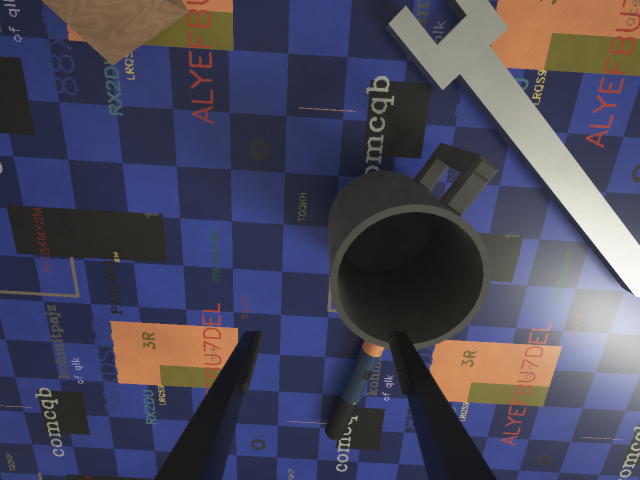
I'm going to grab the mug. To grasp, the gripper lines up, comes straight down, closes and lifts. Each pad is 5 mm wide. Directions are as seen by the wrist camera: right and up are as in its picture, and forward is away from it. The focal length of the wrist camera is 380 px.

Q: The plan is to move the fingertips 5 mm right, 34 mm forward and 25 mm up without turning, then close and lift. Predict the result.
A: It's held firmly, and lifts cleanly.

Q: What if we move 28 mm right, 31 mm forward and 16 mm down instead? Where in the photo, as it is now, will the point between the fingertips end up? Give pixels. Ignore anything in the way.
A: (378, 352)

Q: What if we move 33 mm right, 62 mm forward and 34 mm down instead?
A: (379, 366)

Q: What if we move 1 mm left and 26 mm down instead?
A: (322, 397)

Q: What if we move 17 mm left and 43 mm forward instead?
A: (292, 314)
